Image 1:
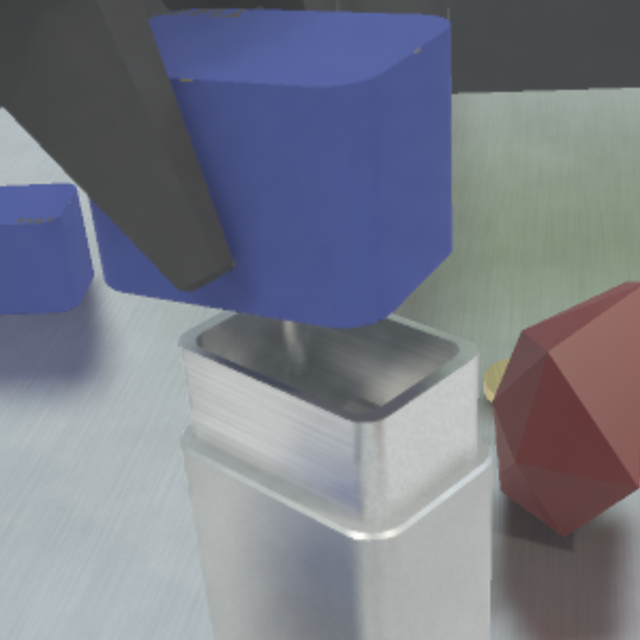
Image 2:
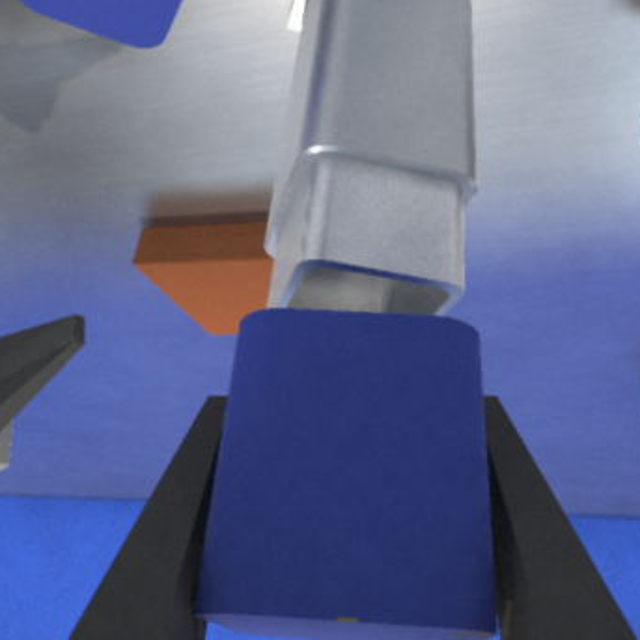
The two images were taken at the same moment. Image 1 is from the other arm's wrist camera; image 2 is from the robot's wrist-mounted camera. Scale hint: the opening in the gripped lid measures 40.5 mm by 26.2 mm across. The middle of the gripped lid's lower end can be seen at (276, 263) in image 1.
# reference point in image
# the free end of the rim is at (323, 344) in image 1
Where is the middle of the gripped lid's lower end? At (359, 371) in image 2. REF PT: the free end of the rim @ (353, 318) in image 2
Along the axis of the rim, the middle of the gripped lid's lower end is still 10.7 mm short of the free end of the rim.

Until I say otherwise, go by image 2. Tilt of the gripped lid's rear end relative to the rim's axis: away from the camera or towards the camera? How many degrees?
Towards, 1°
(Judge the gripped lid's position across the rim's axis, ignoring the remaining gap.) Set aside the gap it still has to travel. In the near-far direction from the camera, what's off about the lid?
It's too near the camera.
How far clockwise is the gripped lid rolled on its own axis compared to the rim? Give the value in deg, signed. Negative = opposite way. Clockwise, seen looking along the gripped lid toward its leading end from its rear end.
-15
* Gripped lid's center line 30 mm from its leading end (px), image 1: (254, 46)
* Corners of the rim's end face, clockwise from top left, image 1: (167, 341), (286, 275), (489, 348), (369, 429)
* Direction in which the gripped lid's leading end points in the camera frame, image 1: [0.10, 0.80, 0.59]
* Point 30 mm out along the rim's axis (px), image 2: (336, 532)
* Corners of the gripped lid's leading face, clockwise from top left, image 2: (233, 304), (486, 316), (450, 420), (269, 410)
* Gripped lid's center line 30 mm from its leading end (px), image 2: (347, 629)
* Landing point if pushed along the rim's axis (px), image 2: (364, 300)
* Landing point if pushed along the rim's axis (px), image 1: (283, 330)
